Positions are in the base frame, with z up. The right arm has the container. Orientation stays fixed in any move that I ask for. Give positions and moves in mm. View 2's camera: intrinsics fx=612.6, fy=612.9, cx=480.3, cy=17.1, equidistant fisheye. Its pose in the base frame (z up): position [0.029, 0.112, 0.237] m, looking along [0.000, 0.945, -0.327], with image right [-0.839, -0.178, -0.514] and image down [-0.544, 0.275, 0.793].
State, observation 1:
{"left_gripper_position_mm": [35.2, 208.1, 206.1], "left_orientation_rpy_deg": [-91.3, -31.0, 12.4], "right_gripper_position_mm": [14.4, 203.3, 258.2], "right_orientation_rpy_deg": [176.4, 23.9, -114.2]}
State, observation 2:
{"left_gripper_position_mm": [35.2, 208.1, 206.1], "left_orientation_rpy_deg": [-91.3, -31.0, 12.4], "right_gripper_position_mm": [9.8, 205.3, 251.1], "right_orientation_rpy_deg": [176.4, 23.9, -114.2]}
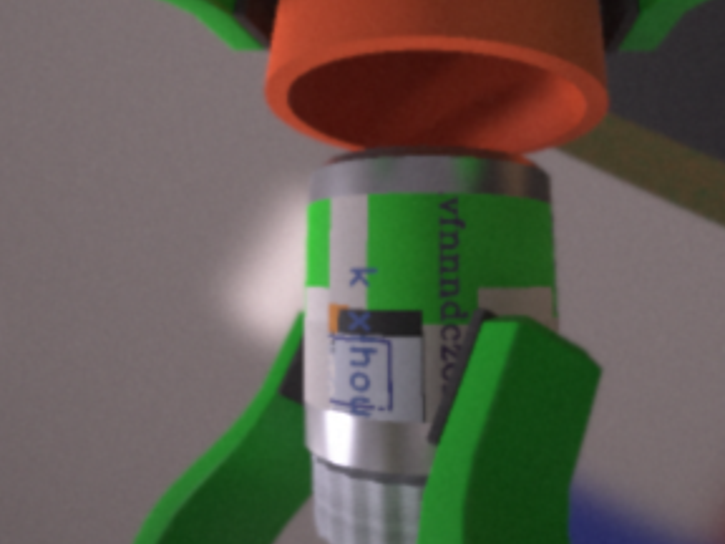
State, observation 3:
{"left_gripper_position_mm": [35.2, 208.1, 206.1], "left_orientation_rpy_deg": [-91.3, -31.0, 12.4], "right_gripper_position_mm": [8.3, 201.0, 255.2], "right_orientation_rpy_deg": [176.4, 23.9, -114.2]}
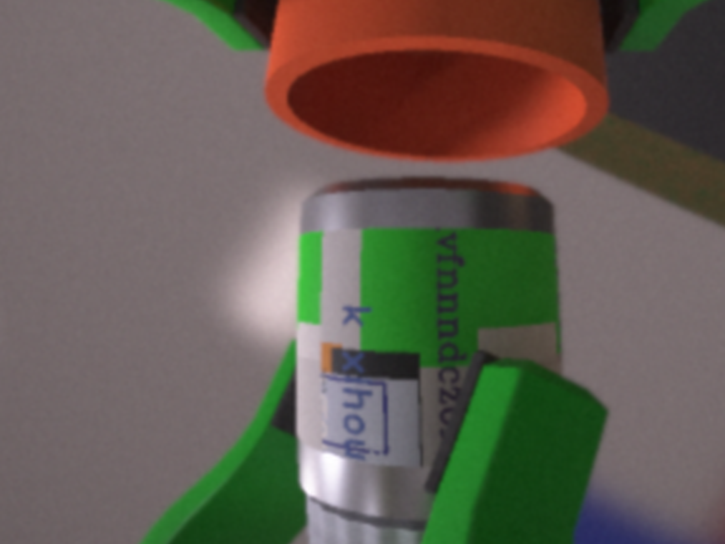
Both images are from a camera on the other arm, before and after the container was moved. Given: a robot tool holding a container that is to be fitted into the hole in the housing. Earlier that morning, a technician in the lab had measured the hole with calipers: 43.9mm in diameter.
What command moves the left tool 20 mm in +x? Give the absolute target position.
[55.2, 208.1, 206.1]
